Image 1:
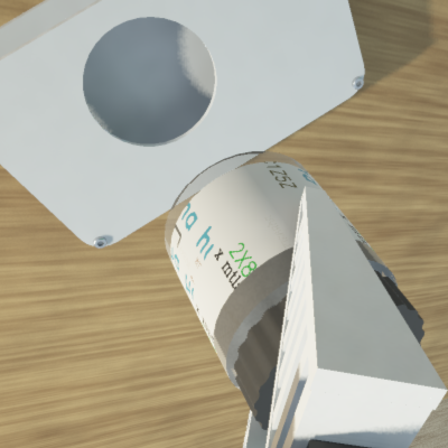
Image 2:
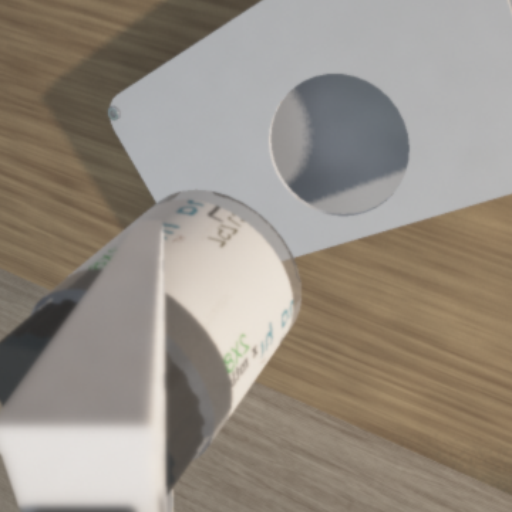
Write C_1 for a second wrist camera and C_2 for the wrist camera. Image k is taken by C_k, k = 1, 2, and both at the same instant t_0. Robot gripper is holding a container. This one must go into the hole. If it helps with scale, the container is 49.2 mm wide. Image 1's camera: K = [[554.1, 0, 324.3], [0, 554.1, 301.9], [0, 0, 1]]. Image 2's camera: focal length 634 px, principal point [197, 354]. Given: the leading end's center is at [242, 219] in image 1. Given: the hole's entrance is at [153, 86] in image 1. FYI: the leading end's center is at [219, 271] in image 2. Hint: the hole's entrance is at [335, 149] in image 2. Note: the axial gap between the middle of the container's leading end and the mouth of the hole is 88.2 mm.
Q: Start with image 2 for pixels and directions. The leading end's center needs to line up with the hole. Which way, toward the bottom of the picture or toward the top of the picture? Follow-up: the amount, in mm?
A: 0 mm
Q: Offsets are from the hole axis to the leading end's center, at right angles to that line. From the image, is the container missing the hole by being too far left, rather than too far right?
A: Yes
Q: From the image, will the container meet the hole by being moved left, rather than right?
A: No
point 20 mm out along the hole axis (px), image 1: [169, 111]
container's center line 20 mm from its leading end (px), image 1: [269, 260]
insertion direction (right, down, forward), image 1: [-0.47, -0.68, 0.57]
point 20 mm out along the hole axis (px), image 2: [315, 171]
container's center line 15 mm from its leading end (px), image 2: [192, 301]
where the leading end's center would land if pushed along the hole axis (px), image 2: [332, 148]
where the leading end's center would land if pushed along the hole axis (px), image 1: [156, 87]
